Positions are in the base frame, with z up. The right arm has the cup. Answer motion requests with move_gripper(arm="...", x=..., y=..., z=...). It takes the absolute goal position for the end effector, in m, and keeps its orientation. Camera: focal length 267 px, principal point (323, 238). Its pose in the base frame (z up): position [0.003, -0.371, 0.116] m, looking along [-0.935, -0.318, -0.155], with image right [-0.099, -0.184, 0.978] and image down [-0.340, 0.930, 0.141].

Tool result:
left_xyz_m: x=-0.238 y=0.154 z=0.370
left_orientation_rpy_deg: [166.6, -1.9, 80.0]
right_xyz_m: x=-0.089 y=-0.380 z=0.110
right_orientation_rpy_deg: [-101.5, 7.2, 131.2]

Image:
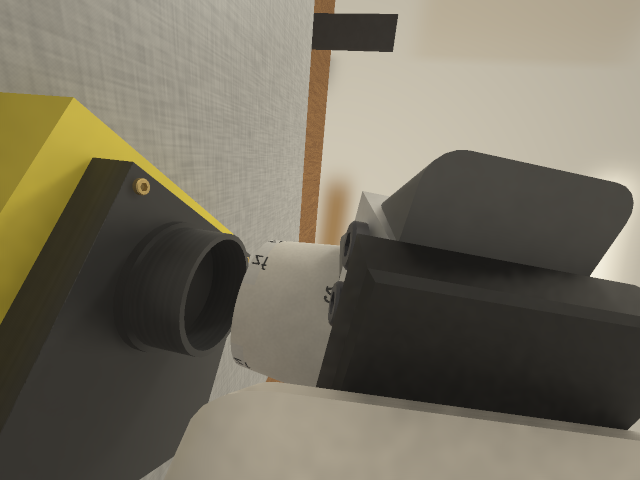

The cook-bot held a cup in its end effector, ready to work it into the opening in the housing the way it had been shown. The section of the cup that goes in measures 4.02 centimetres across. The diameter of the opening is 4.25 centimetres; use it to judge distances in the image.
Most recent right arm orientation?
[-101.5, 7.2, 131.2]

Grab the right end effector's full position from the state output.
x=-0.089 y=-0.380 z=0.110

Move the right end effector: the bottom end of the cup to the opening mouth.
move_gripper(arm="right", x=-0.102, y=-0.381, z=0.089)
